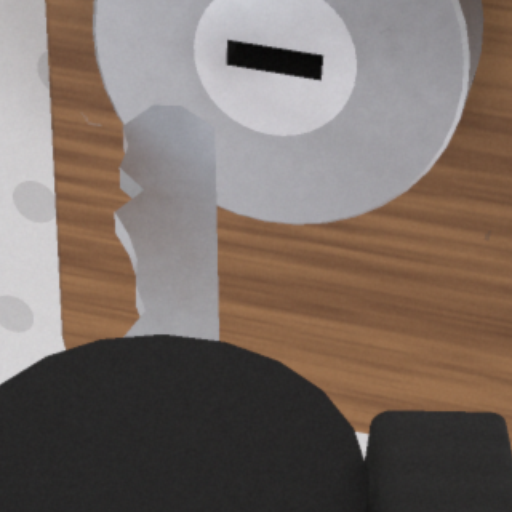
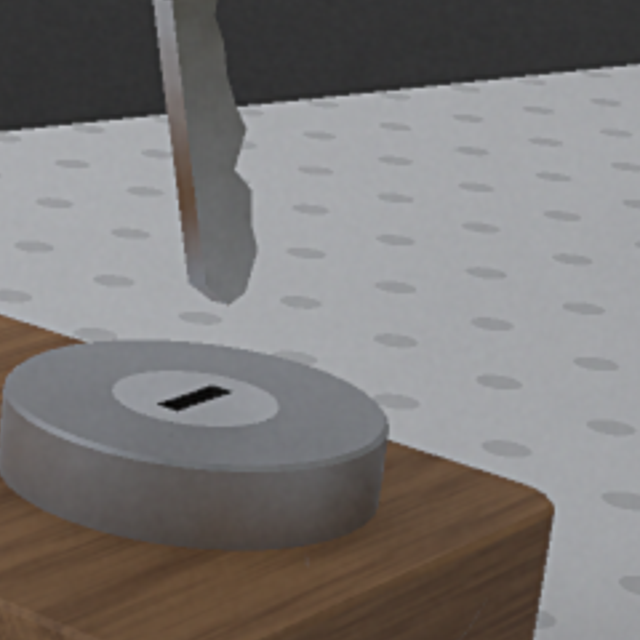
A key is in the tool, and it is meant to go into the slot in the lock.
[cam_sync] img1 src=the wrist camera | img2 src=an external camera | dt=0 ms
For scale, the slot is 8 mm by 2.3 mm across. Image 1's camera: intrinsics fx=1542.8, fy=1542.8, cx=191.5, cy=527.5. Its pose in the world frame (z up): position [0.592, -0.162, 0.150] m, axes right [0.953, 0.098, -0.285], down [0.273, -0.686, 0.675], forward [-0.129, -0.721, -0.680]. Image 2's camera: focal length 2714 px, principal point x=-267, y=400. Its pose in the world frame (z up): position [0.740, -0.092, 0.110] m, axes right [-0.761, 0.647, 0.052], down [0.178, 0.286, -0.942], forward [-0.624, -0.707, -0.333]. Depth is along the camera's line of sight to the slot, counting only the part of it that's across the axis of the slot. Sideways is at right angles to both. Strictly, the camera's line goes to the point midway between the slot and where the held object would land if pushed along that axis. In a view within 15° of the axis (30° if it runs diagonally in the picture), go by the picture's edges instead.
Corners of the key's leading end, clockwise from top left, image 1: x=152, y=105, x=181, y=105, x=180, y=125, x=152, y=124
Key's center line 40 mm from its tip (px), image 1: x=160, y=476
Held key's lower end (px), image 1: x=166, y=115
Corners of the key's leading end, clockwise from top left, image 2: x=211, y=300, x=227, y=288, x=245, y=293, x=229, y=305
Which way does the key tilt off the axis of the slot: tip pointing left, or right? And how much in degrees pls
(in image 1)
Left, 16.4 degrees
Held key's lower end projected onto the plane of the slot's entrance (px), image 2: x=219, y=373
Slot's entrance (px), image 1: x=274, y=59
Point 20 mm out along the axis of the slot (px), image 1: x=205, y=189
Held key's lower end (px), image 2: x=228, y=297
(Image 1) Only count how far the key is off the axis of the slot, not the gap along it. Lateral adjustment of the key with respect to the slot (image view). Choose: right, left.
Right
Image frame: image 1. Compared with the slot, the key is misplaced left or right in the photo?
Left
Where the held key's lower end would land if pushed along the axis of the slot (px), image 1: x=191, y=74
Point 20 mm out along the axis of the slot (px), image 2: x=222, y=162
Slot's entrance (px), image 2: x=195, y=398
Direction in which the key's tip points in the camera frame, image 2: [0.19, 0.86, 0.48]
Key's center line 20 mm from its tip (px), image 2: x=202, y=78
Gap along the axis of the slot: 6.8 mm
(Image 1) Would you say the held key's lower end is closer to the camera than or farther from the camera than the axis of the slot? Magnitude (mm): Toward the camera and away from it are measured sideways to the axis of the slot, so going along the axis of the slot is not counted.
Farther, 5.2 mm
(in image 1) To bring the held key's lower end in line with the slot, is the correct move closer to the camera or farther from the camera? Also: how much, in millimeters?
Closer, 5.2 mm
